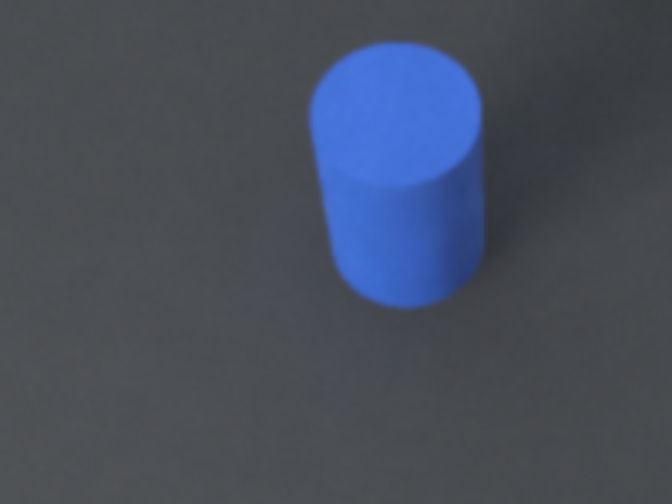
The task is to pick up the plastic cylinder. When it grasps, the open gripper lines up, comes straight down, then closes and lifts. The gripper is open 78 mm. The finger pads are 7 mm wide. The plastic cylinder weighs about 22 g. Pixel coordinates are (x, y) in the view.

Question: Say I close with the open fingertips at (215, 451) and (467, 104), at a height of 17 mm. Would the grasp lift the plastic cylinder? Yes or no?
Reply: Yes
